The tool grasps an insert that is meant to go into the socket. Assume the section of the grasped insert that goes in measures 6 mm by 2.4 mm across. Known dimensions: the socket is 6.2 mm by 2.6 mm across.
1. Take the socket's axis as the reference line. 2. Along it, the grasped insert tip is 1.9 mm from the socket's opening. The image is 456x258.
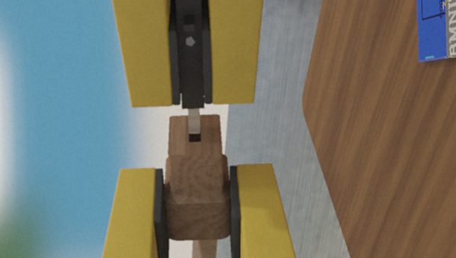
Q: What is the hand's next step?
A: It's lined up and straight, so slide it straight in.
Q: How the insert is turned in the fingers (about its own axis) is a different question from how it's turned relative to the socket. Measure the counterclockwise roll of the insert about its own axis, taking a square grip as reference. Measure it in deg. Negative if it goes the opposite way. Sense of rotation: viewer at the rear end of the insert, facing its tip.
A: 0.0
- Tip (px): (194,125)
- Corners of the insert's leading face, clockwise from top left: (188,118), (199,118), (200,133), (188,134)
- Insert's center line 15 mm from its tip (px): (191,63)
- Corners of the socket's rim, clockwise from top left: (188,125), (200,125), (201,141), (188,142)
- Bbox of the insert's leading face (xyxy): [188, 118, 200, 134]
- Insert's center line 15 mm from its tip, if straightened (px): (191,63)
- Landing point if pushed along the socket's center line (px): (194,133)
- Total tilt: 0.1 degrees
